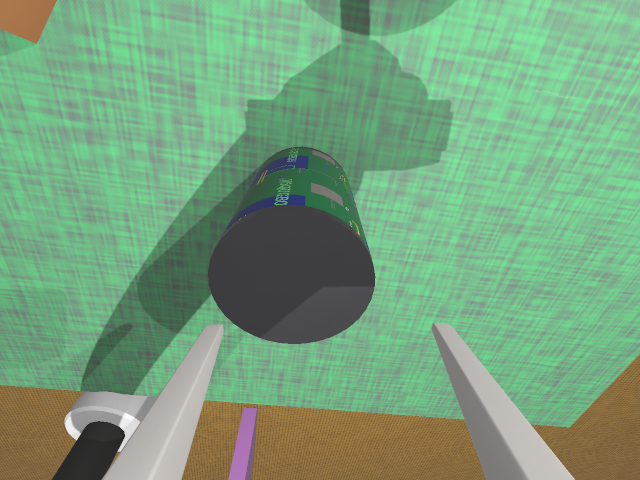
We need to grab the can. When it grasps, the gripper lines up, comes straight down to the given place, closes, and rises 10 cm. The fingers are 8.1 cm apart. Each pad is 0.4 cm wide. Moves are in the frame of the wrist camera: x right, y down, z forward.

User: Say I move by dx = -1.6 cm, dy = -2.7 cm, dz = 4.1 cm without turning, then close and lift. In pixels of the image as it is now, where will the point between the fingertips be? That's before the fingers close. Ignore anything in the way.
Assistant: (295, 252)

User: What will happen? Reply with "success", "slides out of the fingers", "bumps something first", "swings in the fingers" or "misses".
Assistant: success
